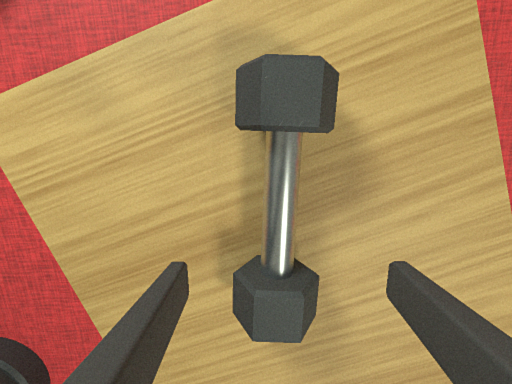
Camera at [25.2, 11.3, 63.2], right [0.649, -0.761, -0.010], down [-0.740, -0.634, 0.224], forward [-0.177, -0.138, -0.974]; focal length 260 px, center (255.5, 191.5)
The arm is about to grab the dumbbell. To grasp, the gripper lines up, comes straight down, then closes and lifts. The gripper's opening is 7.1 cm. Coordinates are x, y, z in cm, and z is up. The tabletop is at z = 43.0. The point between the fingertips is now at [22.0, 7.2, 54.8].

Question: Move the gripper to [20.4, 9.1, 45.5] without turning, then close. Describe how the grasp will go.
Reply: A finger hits the dumbbell on the way in.

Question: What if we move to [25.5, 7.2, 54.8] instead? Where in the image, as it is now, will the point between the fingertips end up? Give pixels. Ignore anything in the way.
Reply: [359, 205]

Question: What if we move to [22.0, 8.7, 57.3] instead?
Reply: [253, 296]

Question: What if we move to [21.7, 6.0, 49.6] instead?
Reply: [289, 243]

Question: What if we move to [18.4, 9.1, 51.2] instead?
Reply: [204, 265]
